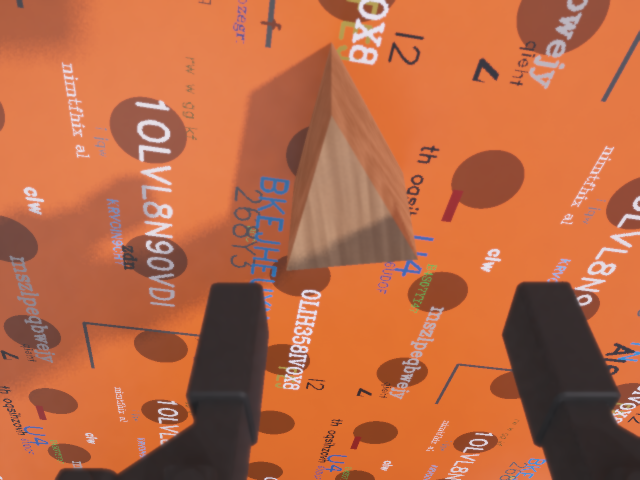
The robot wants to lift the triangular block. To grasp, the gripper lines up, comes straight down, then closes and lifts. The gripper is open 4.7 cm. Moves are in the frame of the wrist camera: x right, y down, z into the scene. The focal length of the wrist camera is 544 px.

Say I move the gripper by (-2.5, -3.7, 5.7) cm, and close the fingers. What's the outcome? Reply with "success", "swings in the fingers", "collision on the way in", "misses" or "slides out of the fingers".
collision on the way in

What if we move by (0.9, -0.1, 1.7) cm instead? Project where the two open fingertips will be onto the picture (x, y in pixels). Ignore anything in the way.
(313, 295) and (521, 294)
